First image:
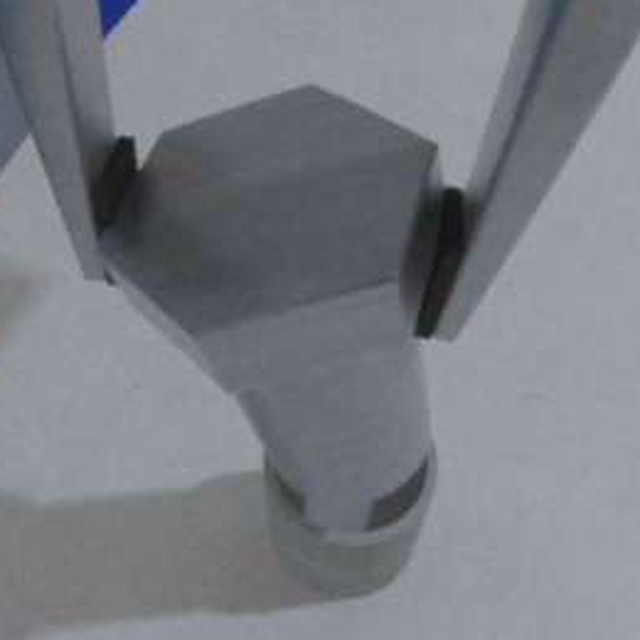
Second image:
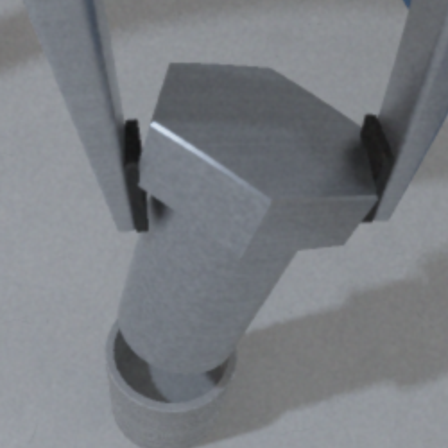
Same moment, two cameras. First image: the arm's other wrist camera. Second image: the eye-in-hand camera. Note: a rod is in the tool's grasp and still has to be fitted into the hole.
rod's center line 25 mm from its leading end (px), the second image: (204, 262)
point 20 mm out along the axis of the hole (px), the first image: (355, 411)
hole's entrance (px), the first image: (351, 460)
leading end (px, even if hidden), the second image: (177, 323)
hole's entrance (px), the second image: (171, 349)
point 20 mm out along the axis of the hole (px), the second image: (175, 311)

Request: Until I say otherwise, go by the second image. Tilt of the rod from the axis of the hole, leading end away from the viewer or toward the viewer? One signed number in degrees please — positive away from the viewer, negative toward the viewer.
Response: -4
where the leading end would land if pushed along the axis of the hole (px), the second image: (174, 347)
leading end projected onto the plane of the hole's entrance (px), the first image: (346, 462)
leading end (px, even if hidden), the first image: (349, 432)
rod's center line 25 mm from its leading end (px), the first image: (325, 362)

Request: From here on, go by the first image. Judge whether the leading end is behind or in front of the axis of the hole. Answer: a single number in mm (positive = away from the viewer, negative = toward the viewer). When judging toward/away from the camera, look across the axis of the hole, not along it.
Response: -1
